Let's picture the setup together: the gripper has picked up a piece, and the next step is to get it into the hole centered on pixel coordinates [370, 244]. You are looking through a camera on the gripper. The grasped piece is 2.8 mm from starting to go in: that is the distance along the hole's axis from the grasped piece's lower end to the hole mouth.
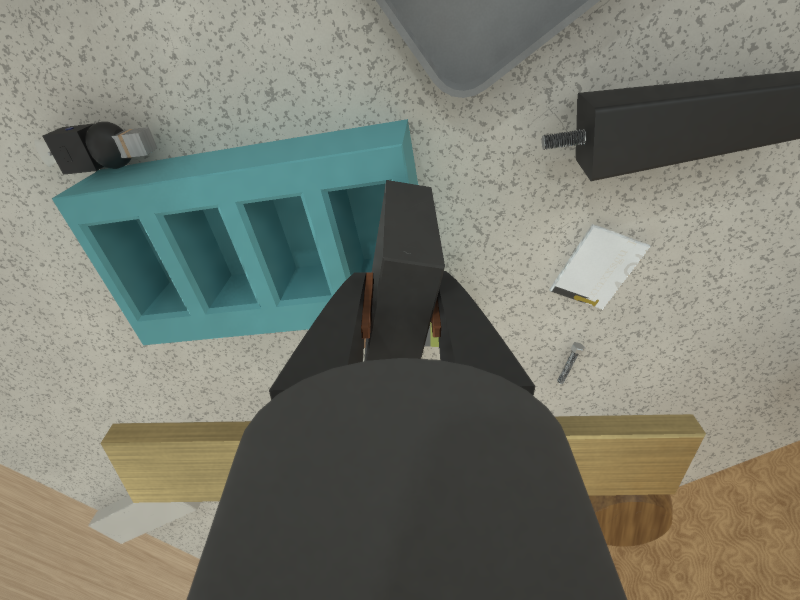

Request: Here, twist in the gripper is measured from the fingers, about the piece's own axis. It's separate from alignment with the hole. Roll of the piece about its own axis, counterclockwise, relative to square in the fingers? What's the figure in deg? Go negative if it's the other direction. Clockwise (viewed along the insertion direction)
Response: -11

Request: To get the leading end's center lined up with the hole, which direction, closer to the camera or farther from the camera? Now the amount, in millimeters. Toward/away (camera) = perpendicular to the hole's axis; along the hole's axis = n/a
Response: 10.0 mm farther

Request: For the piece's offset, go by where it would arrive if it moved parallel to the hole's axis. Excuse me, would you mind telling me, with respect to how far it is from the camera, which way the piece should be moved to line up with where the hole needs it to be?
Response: Farther from the camera

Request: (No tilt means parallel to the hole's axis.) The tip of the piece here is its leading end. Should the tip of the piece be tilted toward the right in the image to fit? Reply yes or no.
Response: yes

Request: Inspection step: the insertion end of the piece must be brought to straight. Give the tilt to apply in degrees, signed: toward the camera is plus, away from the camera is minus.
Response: 2°

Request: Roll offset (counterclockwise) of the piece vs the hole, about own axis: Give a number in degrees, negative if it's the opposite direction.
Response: -20

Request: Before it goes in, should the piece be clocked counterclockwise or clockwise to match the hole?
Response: counterclockwise

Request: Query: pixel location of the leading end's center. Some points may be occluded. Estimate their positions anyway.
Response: [399, 231]

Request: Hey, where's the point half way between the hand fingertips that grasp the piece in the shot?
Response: [400, 276]

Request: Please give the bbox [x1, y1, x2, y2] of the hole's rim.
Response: [326, 185, 408, 295]

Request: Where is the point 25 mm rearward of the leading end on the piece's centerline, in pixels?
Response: [400, 262]

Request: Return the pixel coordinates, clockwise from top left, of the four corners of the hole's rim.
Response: [326, 193], [388, 185], [408, 289], [354, 295]

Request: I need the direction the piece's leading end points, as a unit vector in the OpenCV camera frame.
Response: [-0.01, -0.56, 0.83]

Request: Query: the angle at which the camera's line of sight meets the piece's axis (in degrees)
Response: 26

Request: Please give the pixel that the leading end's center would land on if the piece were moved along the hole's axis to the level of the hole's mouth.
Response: [400, 228]

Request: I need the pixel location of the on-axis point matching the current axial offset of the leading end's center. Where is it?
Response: [369, 247]
